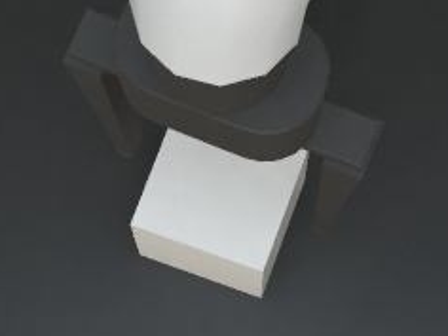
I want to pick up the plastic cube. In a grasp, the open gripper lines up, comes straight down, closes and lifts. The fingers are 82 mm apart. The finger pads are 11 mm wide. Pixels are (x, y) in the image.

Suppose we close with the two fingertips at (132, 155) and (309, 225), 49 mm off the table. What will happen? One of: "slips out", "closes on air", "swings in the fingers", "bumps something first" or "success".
success
